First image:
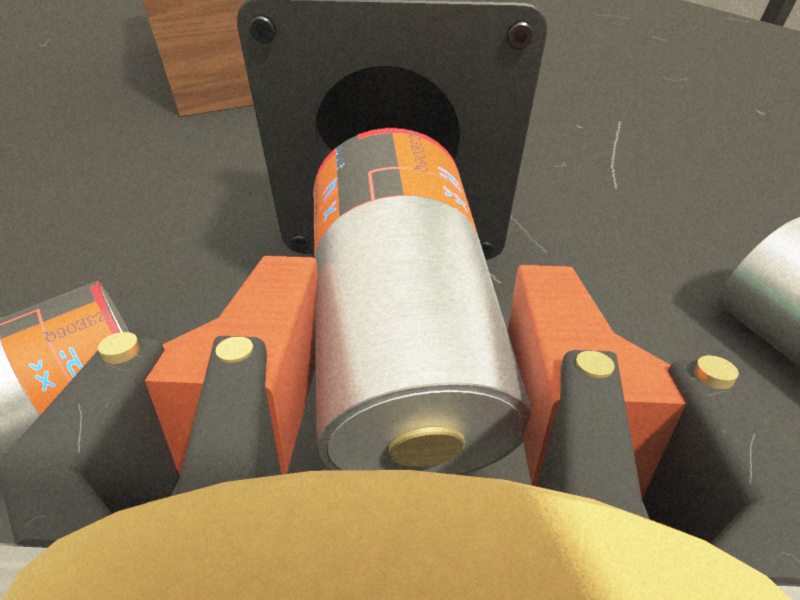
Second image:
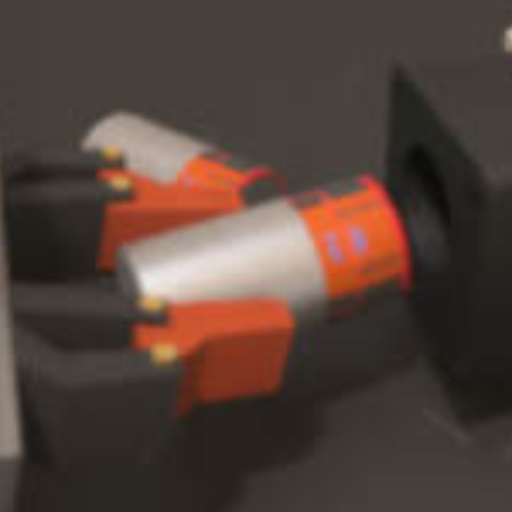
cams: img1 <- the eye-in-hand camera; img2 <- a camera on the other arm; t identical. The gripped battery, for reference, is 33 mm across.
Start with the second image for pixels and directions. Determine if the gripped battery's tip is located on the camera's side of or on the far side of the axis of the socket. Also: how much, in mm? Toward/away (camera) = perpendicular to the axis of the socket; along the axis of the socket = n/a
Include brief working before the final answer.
The second image: tip at (377, 237), socket at (425, 208)
The first image: tip at (387, 193), socket at (387, 139)
Let g be the gap along the axis, d the offset away from the second image's camera, and s the offset downward in the second image
s ≈ 5.1 mm
In the second image it looks 13.4 mm out along the axis: 0.94 g + 0.34 d = 13.4
In the first image it looks 1.5 mm across the axis (right is positive): -0.71 d + 0.7 s = 1.5
Solving: g = 13.2 mm, d = 2.9 mm
Answer: 2.9 mm to the far side

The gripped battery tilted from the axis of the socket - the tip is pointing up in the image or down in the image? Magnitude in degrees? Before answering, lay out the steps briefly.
Tip at (377, 237)
30 mm back along its center line: (267, 274)
If it were straight, that would be at (260, 259)
The difference has a component of 15.9 px down in the image
At about 4.15 px/mm, that's 15.9 / 4.15 = 3.8 mm
Its rear end leans asin(3.8 / 30) = 7° that way, so its tip points up in the image
Answer: 7° up

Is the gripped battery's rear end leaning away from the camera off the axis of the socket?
No

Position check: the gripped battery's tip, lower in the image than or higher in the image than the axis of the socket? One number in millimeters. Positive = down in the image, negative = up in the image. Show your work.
Tip at (377, 237), socket at (425, 208)
Gap along the axis ≈ 13.2 mm
Pushed straight in, it lands at (425, 228)
Its miss has a component of 19.8 px down in the image
Scale that way ≈ 3.86 px/mm
Offset = 19.8 / 3.86 = 5.1 mm
Answer: 5.1
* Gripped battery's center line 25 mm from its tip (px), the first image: (399, 272)
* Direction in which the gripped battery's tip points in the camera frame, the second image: [0.83, -0.24, 0.50]
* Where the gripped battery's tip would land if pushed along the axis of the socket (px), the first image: (390, 161)

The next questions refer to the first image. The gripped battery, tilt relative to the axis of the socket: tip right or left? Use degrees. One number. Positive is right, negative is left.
-9

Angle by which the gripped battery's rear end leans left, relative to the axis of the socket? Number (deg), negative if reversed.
-9
